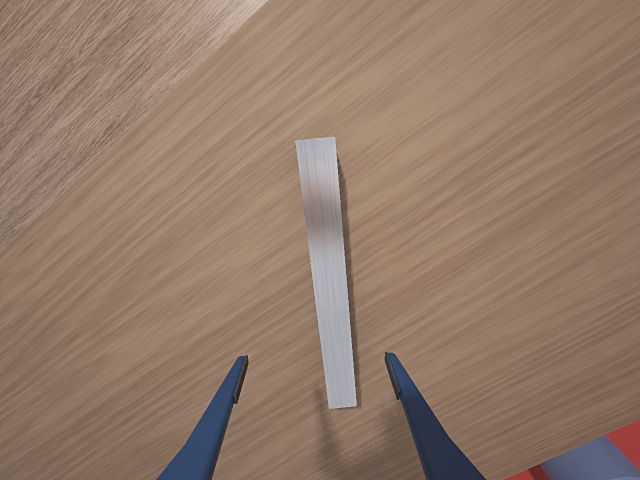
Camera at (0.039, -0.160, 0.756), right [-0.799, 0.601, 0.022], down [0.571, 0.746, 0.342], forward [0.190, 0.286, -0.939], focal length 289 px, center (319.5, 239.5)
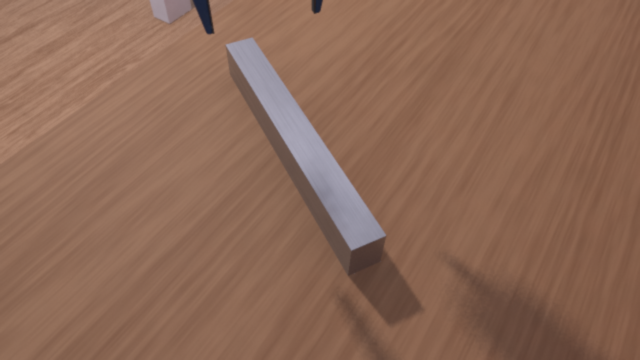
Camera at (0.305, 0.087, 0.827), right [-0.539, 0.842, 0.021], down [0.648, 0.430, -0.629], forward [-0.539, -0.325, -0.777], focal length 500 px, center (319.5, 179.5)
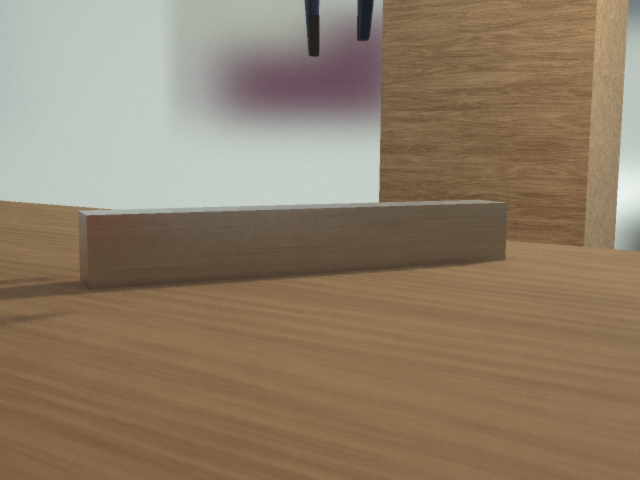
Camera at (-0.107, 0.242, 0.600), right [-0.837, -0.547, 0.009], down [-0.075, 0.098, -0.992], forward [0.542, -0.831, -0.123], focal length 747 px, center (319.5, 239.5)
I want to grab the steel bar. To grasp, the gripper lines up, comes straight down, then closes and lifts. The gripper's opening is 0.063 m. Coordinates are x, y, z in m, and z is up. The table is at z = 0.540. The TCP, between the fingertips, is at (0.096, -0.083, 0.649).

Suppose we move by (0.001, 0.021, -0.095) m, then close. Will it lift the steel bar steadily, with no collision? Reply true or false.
true

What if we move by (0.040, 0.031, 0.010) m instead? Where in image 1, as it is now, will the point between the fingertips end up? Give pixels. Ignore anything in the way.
(290, 453)

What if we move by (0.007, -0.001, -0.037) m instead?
(305, 317)
